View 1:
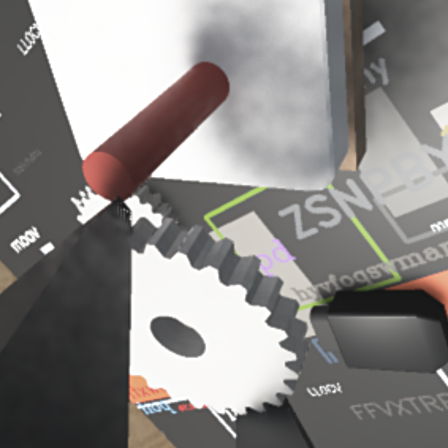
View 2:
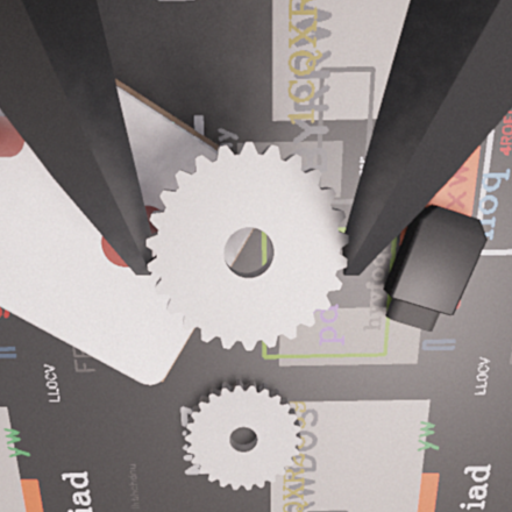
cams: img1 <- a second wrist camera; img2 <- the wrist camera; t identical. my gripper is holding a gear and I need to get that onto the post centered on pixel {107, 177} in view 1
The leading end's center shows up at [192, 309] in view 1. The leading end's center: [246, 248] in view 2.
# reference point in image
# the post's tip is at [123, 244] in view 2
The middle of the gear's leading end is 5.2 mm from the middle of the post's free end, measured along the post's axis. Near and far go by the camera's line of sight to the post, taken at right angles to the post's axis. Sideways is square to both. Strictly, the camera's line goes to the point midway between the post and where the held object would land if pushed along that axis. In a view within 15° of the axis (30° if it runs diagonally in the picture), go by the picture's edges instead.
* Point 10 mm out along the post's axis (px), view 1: [78, 204]
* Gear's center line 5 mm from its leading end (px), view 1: [182, 327]
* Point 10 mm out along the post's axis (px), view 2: [116, 250]
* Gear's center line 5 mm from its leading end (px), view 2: [248, 251]
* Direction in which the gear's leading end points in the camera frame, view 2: [-0.08, -0.38, 0.92]
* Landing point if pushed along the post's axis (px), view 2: [246, 245]
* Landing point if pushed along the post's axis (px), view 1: [203, 294]
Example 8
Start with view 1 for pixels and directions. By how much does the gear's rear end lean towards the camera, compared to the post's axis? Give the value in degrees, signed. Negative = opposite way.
-1
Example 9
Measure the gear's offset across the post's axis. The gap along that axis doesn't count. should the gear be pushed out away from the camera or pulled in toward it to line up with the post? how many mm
pulled in toward the camera, 9 mm
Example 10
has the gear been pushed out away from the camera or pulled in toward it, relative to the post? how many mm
pushed out away from the camera, 9 mm
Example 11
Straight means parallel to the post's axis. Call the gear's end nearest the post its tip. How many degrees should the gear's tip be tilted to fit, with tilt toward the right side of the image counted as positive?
4°
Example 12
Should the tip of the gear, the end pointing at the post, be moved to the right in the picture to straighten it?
Yes
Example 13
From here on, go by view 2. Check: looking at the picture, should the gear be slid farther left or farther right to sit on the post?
Farther left
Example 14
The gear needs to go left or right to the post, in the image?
Left
